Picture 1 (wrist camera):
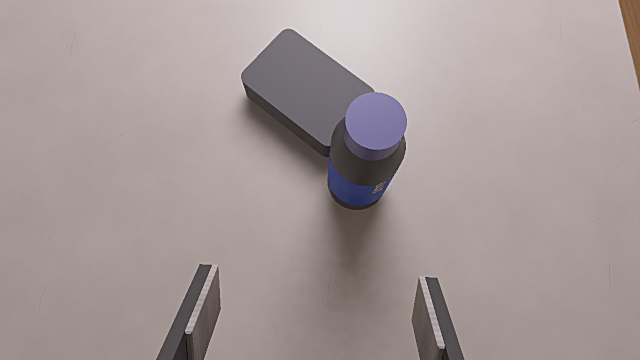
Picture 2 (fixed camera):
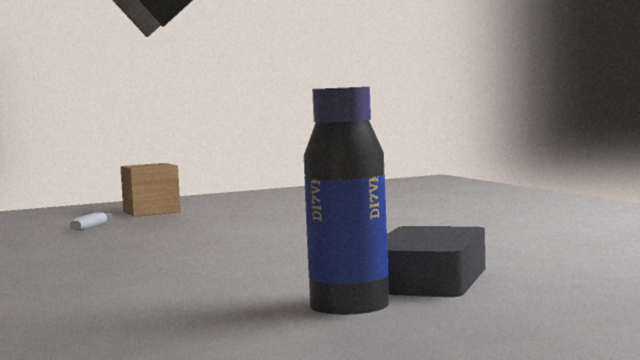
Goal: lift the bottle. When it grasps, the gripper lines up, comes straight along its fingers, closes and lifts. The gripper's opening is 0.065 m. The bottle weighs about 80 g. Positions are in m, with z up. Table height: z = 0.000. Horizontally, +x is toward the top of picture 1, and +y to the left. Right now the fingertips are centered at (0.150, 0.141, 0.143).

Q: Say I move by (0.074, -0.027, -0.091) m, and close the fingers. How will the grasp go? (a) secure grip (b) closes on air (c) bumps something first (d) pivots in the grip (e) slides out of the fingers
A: a

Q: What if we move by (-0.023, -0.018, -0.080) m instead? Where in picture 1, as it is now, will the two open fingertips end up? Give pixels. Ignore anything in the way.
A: (287, 341) and (420, 348)
